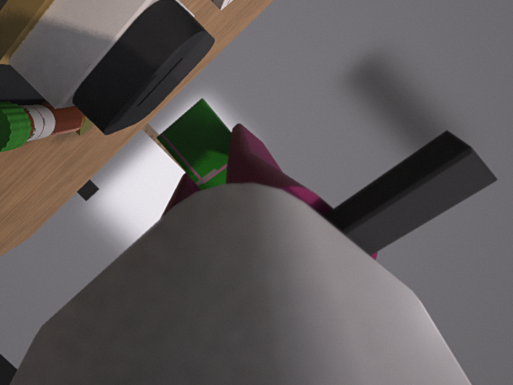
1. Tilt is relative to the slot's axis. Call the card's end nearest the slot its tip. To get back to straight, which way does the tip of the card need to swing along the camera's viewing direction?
Away from the camera
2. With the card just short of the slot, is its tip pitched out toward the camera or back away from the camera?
Out toward the camera
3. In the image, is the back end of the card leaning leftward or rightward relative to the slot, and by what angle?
Leftward, 4°
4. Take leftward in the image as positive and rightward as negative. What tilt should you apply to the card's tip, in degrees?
4°
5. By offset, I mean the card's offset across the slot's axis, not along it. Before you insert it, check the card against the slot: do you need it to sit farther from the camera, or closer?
Closer
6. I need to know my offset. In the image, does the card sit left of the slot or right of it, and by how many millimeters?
Left of it, 4.0 mm
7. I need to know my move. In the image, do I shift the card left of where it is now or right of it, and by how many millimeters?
Right of it, 4.0 mm
